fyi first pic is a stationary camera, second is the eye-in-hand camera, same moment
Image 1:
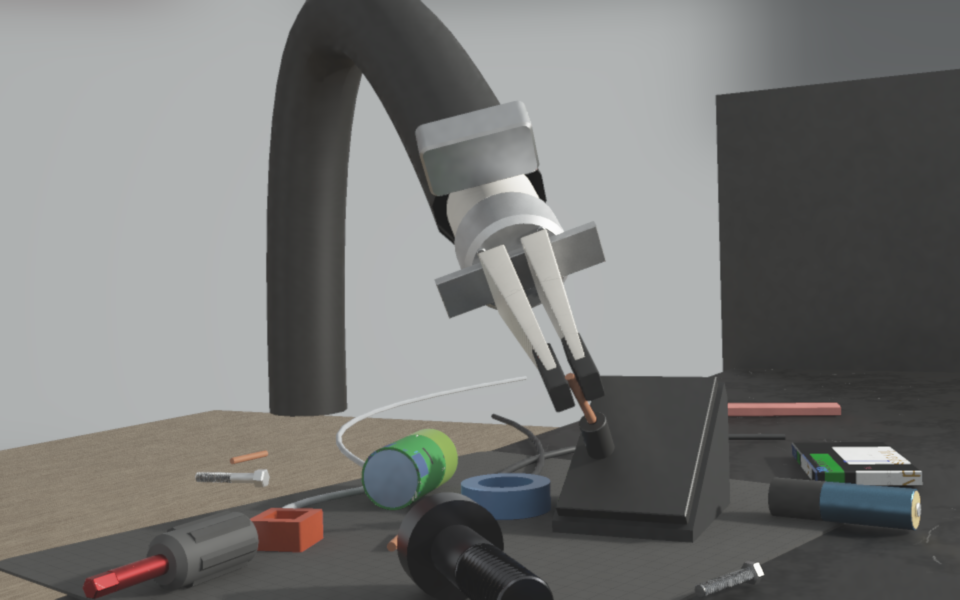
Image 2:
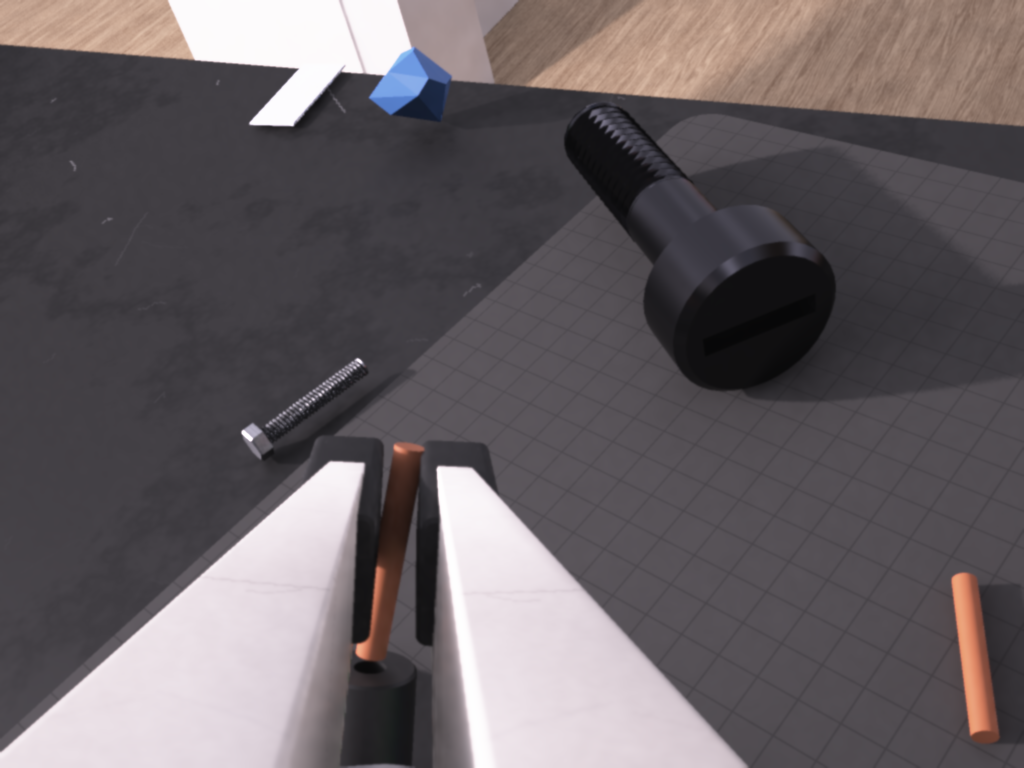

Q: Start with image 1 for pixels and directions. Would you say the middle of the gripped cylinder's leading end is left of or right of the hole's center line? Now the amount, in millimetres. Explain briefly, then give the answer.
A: Leading end at (591, 420), hole at (592, 421)
Gap along the axis ≈ 1.5 mm
Pushed straight in, it lands at (592, 422)
Its miss has a component of 0.0 px right
Scale that way ≈ 2.13 px/mm
Offset = 0.0 / 2.13 = 0.0 mm
Answer: 0.0 mm

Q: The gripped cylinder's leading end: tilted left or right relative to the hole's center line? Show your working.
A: Leading end at (591, 420)
30 mm back along its center line: (569, 376)
If it were straight, that would be at (577, 373)
The difference has a component of 8.6 px left
At about 2.21 px/mm, that's 8.6 / 2.21 = 3.9 mm
Its back end leans asin(3.9 / 30) = 7° that way, so its leading end points right
Answer: right

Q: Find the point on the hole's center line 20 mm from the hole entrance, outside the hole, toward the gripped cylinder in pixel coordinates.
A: (582, 390)

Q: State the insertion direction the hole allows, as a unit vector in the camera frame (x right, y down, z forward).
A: [0.28, 0.76, 0.58]

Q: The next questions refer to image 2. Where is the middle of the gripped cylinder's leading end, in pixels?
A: (371, 654)

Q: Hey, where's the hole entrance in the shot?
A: (369, 667)

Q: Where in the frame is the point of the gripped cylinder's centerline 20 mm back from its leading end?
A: (396, 519)

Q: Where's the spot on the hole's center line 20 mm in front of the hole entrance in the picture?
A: (376, 529)

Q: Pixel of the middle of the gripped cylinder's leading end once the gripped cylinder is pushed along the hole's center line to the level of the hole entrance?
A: (370, 664)
